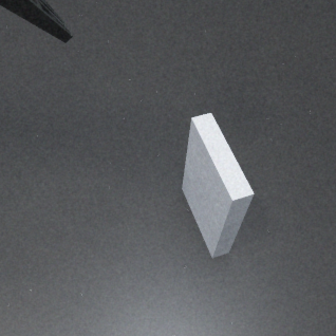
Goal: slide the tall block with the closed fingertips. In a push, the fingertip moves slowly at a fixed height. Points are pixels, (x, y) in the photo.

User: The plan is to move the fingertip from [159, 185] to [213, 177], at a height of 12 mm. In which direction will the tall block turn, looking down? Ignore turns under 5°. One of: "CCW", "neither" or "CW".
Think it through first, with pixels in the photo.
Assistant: In the photo, it goes mostly right.
The center of mass is at [211, 190]. Projected to the push's height, it's at [206, 212].
The push's line passes above the center of mass.
Pushing right, above the center of mass, turns it clockwise.
Answer: CW
